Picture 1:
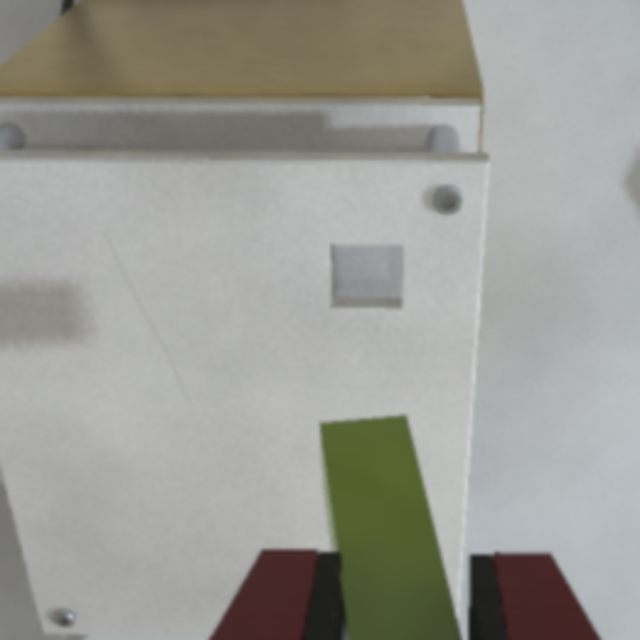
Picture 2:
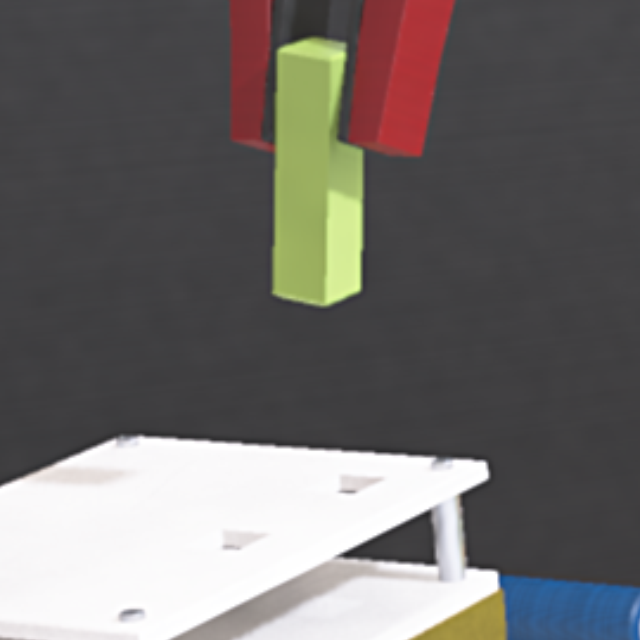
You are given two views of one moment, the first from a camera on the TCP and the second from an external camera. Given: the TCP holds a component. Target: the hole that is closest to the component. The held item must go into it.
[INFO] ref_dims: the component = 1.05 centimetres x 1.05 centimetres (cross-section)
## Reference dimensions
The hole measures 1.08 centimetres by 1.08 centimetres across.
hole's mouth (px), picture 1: (366, 276)
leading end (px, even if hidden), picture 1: (363, 449)
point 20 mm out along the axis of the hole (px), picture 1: (361, 355)
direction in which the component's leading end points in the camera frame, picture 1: [-0.10, -0.56, 0.82]
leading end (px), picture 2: (316, 294)
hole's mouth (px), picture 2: (346, 483)
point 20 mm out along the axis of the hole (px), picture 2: (334, 371)
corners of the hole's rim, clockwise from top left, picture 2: (303, 490), (338, 473), (390, 477), (355, 494)
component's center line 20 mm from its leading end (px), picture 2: (319, 180)
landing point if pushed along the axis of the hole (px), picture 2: (337, 489)
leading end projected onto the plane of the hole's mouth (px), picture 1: (370, 298)
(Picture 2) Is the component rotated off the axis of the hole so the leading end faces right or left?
left
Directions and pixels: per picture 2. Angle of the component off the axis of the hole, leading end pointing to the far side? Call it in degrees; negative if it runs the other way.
6
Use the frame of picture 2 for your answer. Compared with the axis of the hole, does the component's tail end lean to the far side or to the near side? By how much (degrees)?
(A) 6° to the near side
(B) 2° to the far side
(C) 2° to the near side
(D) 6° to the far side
A
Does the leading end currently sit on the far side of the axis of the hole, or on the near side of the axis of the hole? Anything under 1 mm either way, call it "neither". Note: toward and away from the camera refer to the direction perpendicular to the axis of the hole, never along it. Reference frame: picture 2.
near side
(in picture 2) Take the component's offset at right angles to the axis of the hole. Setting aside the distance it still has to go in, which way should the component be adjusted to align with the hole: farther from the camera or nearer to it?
Farther
